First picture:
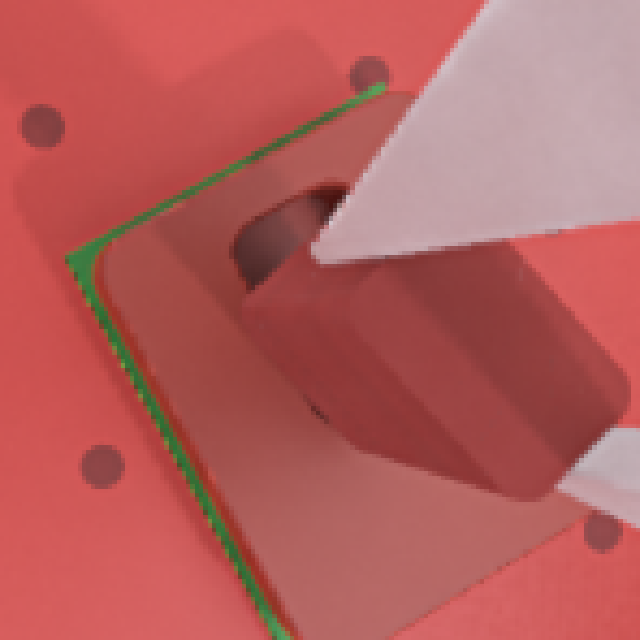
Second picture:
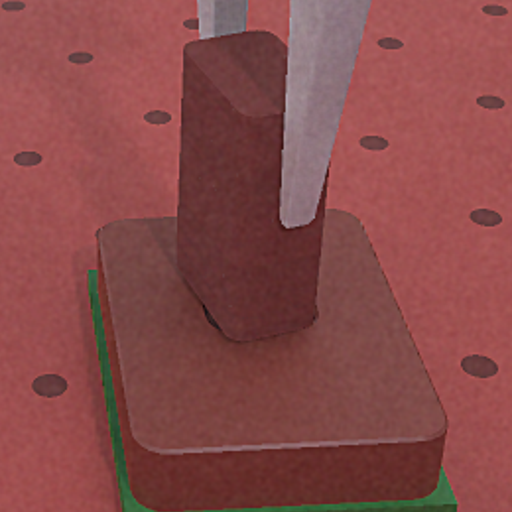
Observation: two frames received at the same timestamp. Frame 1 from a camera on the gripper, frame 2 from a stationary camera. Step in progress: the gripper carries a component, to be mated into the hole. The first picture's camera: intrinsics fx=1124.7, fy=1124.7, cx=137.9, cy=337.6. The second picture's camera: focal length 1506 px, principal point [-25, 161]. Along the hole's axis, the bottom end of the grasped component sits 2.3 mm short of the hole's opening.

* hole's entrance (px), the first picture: [336, 301]
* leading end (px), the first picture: [342, 345]
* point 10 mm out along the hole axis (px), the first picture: [354, 300]
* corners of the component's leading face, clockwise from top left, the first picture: [229, 314], [318, 228], [452, 375], [366, 462]
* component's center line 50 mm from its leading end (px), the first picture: [464, 350]
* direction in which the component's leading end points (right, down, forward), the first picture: [-0.14, -0.01, 0.99]
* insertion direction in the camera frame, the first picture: [-0.14, -0.01, 0.99]
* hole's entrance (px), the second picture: [251, 278]
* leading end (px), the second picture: [242, 289]
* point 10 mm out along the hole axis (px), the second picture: [253, 244]
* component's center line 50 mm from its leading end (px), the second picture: [255, 104]
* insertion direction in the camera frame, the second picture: [0.04, 0.85, 0.53]
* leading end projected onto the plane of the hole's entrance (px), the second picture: [242, 297]
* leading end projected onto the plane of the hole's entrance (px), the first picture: [338, 345]
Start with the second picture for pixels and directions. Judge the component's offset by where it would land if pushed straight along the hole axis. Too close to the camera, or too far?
Too close.
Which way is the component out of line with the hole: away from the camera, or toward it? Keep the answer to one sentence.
It is out of line toward the camera.
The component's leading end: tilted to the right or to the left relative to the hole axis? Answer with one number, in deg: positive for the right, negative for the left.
0
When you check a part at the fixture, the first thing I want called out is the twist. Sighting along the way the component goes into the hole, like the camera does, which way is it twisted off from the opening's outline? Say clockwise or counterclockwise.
counterclockwise
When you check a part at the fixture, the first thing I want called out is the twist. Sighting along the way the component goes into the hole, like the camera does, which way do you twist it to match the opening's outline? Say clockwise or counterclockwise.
clockwise
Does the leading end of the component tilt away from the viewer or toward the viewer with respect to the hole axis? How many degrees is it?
0°
